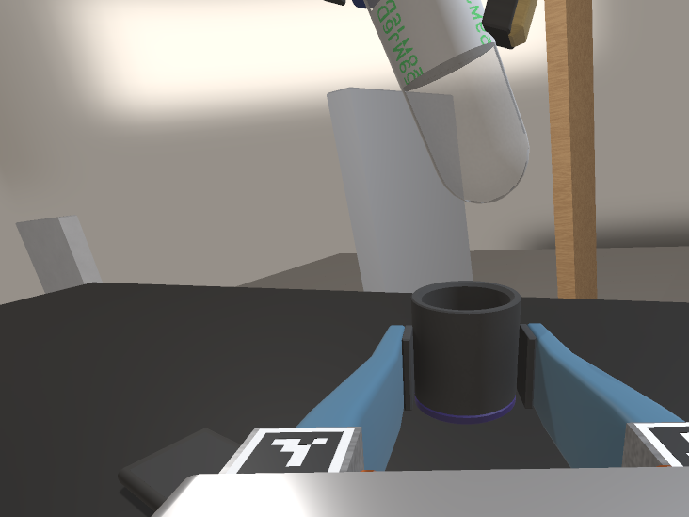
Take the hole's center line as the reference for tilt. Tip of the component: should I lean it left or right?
Left.
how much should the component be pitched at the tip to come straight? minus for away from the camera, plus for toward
+2°
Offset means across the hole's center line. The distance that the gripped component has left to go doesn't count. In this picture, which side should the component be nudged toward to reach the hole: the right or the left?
It should be nudged toward the left.
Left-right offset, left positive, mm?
-9 mm
